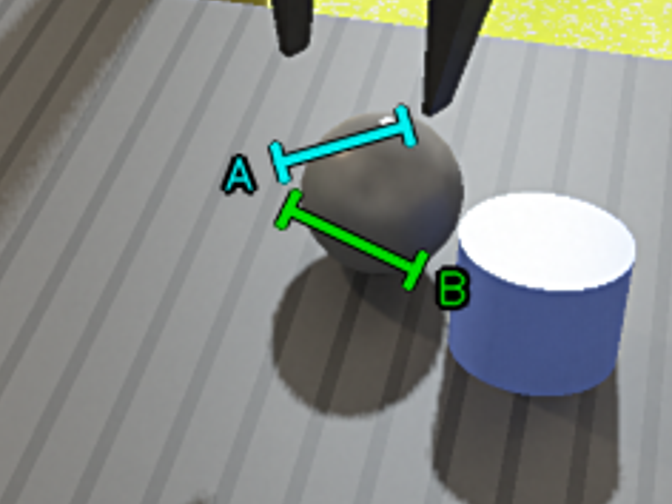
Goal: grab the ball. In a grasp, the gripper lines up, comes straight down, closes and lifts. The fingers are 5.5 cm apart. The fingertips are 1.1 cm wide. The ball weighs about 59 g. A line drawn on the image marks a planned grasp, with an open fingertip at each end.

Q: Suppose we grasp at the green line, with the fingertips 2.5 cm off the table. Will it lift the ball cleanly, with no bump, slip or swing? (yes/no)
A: no
